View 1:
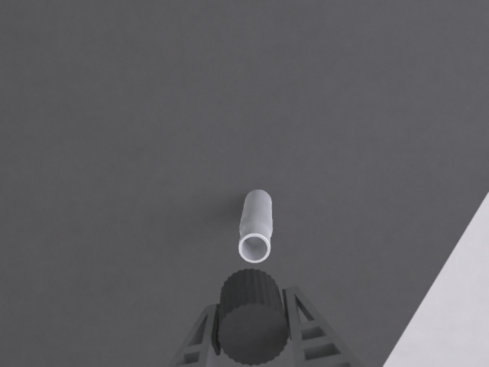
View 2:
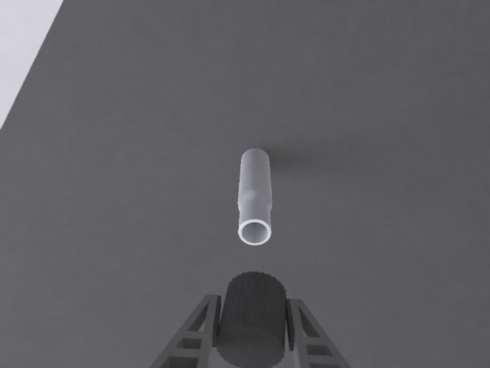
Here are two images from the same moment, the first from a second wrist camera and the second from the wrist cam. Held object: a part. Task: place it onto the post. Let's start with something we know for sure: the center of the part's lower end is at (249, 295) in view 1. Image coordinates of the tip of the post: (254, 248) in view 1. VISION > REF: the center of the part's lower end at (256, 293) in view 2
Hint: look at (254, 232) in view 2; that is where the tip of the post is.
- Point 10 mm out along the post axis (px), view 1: (253, 257)
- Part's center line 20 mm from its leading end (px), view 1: (252, 326)
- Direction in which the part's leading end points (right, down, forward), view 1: [-0.03, -0.22, 0.97]
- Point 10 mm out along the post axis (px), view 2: (254, 245)
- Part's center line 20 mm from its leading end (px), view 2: (251, 336)
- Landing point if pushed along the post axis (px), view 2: (256, 230)
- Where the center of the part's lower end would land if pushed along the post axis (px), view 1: (253, 251)
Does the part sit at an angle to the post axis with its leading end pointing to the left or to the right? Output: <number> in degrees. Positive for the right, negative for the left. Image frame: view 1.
-6
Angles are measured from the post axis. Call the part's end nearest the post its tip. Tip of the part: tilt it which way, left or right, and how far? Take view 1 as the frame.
6° to the right
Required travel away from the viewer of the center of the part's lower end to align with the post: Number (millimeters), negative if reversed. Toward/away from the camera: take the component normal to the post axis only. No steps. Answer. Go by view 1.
-1.8
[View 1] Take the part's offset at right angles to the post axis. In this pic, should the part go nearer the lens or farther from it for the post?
Nearer
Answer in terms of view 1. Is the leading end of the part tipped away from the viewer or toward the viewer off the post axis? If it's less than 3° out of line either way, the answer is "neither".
neither
